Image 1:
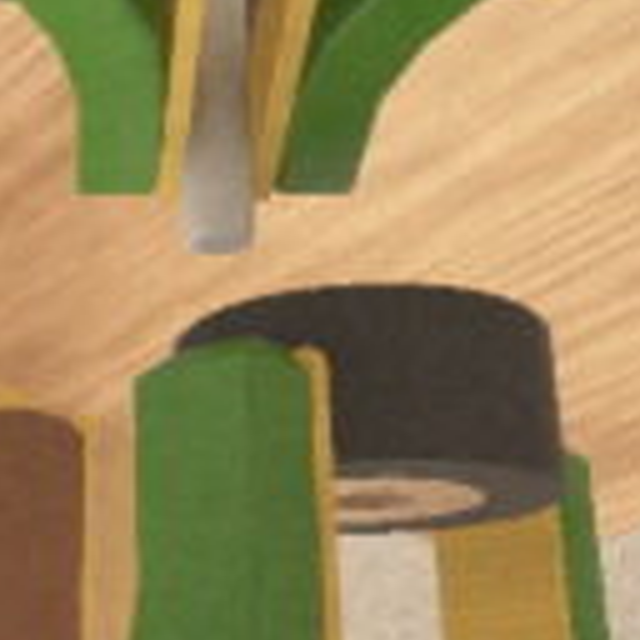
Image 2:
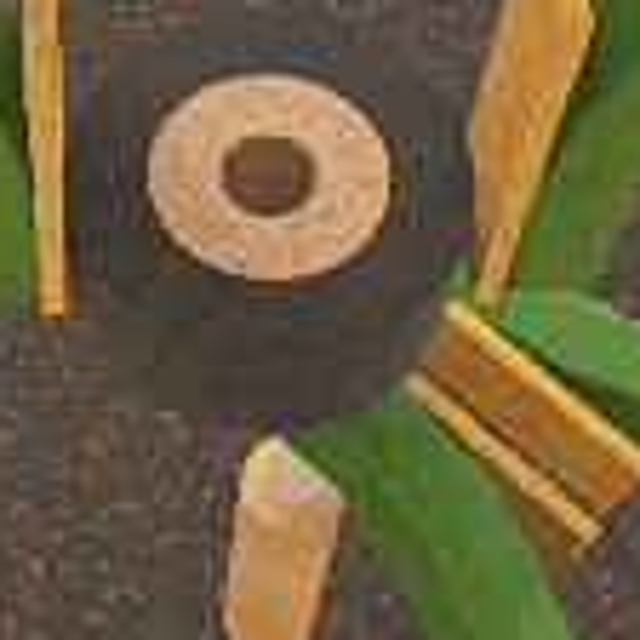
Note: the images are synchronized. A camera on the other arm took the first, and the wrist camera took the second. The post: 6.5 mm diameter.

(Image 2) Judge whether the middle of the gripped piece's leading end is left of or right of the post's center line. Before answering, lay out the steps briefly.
Leading end at [257, 263], post at [343, 231]
Gap along the axis ≈ 8.4 mm
Pushed straight on, it lands at [251, 309]
Its miss has a component of 78.3 px left
Scale that way ≈ 10.94 px/mm
Offset = 78.3 / 10.94 = 7.2 mm
Answer: left

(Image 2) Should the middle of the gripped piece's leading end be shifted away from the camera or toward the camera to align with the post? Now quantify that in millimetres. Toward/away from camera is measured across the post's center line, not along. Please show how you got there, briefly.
Image 2: leading end at [257, 263], post at [343, 231]
Image 1: leading end at [357, 337], post at [220, 244]
Let g be the gap along the axis, d the offset away from image 2's camera, and s the offset to the right in image 2
s ≈ -7.2 mm
In image 2 it looks -4.2 mm out along the axis: 0.52 g + 0.85 d + 0.03 s = -4.2
In image 1 it looks 8.7 mm out along the axis: 0.94 g + 0.14 d - 0.3 s = 8.7
Solving: g = 8.4 mm, d = -9.8 mm
Answer: away, 9.8 mm

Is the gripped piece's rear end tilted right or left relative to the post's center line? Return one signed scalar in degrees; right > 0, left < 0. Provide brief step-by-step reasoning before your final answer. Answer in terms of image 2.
Leading end at [257, 263]
10 mm back along its center line: [265, 204]
If it were straight, that would be at [265, 204]
The difference has a component of 0.0 px right
At about 12.14 px/mm, that's 0.0 / 12.14 = 0.0 mm
Its rear end leans asin(0.0 / 10) = 0° that way
Answer: 0
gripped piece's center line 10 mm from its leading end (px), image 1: [365, 448]
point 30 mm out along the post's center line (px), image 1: [233, 582]
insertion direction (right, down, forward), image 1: [0.00, -0.92, 0.38]
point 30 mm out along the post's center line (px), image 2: [381, 39]
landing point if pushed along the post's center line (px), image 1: [351, 248]
